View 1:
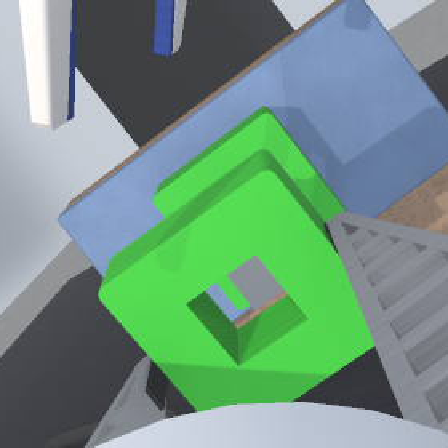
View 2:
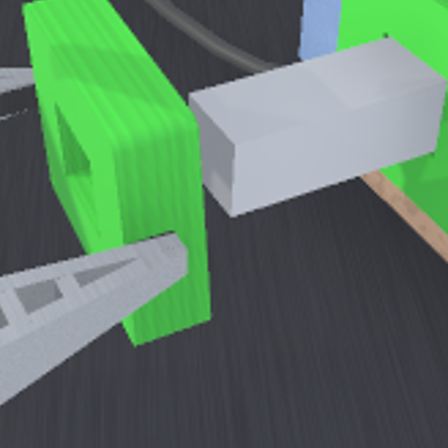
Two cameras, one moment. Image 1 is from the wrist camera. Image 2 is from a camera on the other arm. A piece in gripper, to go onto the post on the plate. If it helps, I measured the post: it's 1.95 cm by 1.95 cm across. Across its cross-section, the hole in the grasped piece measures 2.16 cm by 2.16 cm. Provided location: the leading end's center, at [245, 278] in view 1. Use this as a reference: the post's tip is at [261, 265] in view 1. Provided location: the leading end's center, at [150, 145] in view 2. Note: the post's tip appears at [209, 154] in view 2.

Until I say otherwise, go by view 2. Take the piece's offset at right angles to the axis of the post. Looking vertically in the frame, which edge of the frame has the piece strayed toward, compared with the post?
The top edge
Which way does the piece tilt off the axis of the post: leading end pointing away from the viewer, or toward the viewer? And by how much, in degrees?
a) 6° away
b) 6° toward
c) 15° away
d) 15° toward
b
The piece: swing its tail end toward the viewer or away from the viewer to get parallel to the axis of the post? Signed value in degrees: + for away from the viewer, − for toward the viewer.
-6
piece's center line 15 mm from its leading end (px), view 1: [246, 308]
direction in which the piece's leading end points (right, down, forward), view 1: [0.00, -0.19, 0.98]
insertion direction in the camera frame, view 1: [0.00, -0.08, 1.00]
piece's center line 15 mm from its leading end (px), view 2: [83, 166]
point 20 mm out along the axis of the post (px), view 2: [124, 180]
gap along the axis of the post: 12 mm
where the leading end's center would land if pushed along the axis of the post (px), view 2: [202, 130]
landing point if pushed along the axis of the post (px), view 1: [243, 261]
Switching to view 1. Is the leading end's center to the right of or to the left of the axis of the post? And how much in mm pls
left, 5 mm
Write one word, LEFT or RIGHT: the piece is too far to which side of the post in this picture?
LEFT
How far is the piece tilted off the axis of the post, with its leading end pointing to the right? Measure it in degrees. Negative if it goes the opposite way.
1
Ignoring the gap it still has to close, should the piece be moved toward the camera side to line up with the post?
No
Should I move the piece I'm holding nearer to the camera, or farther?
I should move it farther.
